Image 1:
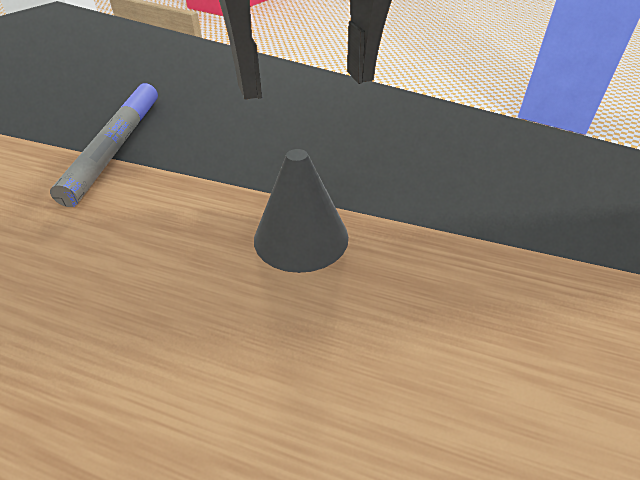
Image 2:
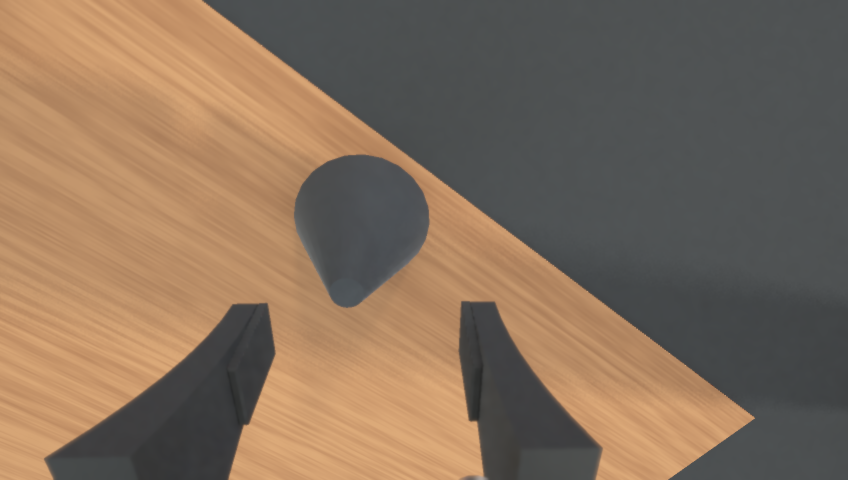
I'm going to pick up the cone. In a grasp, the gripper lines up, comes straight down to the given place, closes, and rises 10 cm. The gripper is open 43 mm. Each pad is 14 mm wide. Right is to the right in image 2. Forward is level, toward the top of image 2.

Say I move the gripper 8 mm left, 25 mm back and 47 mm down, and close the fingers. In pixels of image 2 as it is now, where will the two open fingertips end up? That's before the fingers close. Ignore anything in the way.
(293, 306) and (421, 305)

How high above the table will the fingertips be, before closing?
36 mm

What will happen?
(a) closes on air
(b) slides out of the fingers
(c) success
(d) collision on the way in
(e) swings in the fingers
b

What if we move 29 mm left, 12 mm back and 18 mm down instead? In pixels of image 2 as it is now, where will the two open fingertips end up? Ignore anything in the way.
(189, 325) and (348, 324)

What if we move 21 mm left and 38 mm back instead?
(213, 449) and (377, 446)
